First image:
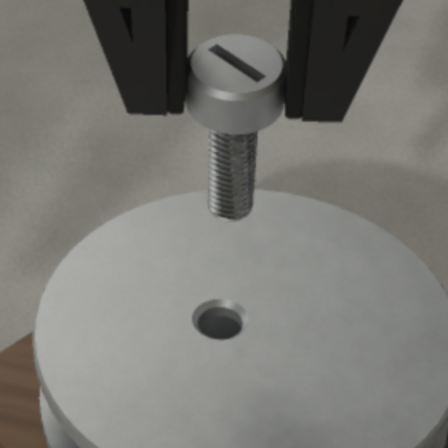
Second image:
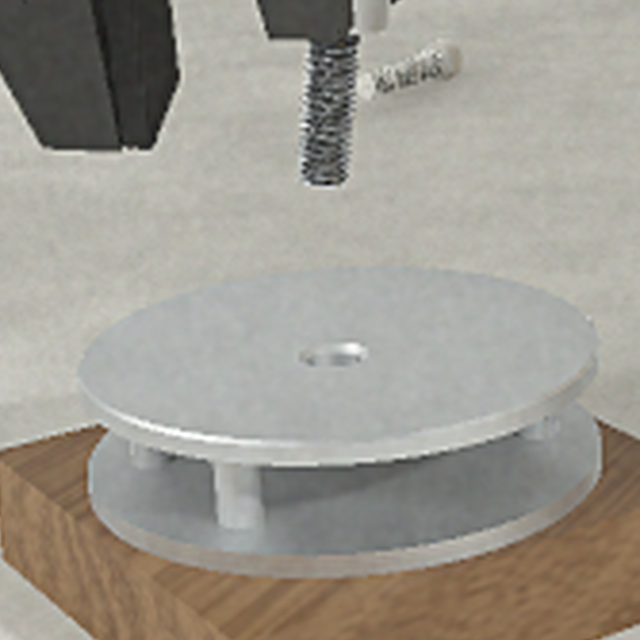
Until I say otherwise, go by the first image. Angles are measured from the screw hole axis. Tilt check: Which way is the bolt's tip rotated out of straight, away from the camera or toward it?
The tip is rotated 9° away from the camera.
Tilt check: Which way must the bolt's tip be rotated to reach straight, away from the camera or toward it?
The tip must be rotated 9° toward the camera.
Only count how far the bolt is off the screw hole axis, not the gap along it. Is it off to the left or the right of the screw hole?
right
